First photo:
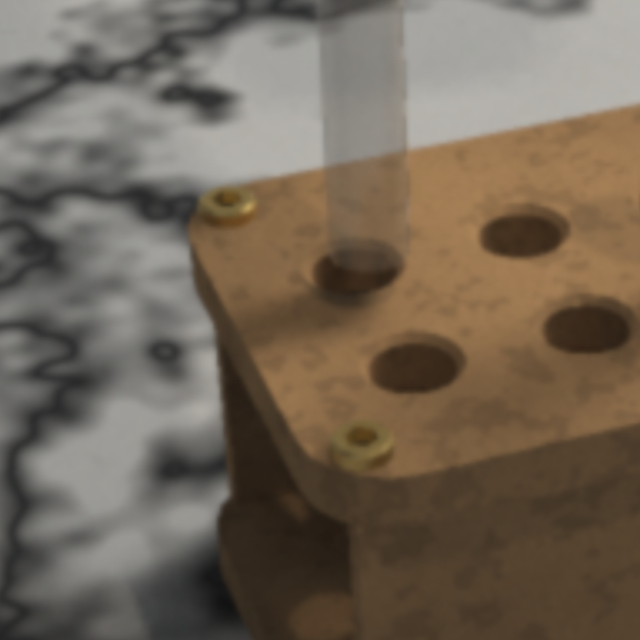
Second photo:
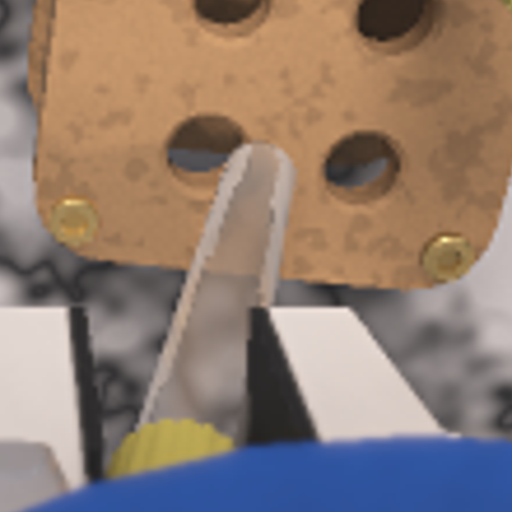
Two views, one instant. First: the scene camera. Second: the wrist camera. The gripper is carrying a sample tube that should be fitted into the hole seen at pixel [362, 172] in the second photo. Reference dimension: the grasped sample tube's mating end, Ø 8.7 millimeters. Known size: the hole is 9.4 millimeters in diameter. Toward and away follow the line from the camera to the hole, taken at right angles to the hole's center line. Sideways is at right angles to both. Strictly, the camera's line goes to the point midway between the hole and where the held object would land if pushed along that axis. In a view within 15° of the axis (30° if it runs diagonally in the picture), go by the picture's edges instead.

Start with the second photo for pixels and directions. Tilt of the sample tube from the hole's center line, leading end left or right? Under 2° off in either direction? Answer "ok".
right
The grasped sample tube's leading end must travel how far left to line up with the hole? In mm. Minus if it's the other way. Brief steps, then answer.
Leading end at (259, 175), hole at (362, 172)
Gap along the axis ≈ 4.5 mm
Pushed straight in, it lands at (254, 161)
Its miss has a component of 94.9 px left
Scale that way ≈ 8.35 px/mm
Offset = 94.9 / 8.35 = 11.4 mm
Answer: -11.4
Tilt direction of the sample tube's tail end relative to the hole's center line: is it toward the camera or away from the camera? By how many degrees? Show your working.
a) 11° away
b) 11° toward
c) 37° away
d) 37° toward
Leading end at (259, 175)
50 mm back along its center line: (220, 324)
If it were straight, that would be at (333, 380)
The difference has a component of 87.1 px toward the camera
At about 9.34 px/mm, that's 87.1 / 9.34 = 9.3 mm
Its tail end leans asin(9.3 / 50) = 11° that way, so its leading end points away from the camera
Answer: b
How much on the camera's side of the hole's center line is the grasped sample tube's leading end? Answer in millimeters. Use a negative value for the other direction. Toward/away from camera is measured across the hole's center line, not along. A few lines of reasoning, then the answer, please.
The second photo: leading end at (259, 175), hole at (362, 172)
The first photo: leading end at (369, 258), hole at (412, 362)
Let g be the gap along the axis, d the offset away from the second photo's camera, and s the offset to the right in the second photo
s ≈ -11.4 mm
In the second photo it looks -5.3 mm out along the axis: 0.43 g + 0.9 d + 0.06 s = -5.3
In the first photo it looks 11.1 mm out along the axis: 0.81 g - 0.45 d - 0.37 s = 11.1
Solving: g = 4.5 mm, d = -7.3 mm
Answer: +7.3
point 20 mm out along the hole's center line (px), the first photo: (406, 197)
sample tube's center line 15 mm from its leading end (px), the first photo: (364, 122)
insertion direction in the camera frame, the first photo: [-0.01, 0.77, 0.64]
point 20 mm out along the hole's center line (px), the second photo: (397, 240)
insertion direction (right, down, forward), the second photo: [0.00, -0.47, 0.88]
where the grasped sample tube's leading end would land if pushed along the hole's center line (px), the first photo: (371, 294)
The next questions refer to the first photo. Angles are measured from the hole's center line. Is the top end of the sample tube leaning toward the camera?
No
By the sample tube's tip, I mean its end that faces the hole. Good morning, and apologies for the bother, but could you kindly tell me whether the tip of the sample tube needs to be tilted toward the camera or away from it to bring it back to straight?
Away
